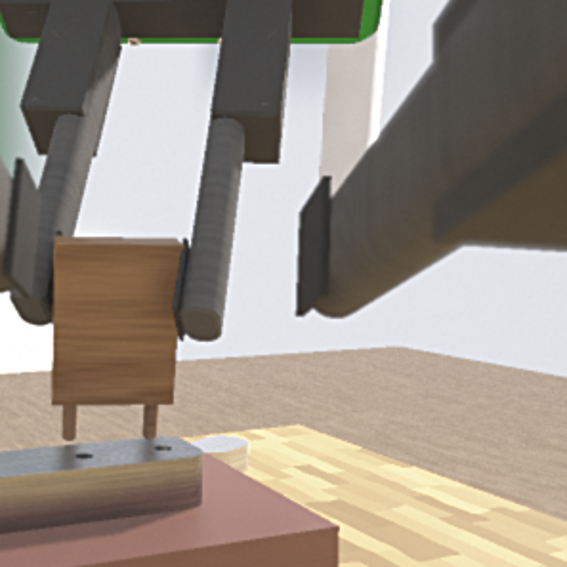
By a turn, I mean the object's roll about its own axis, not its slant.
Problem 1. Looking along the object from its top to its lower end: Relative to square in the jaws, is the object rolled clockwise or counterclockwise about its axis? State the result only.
Counterclockwise

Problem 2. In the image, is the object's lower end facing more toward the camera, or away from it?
Away

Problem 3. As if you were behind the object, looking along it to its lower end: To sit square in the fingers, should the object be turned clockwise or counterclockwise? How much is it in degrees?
21° clockwise
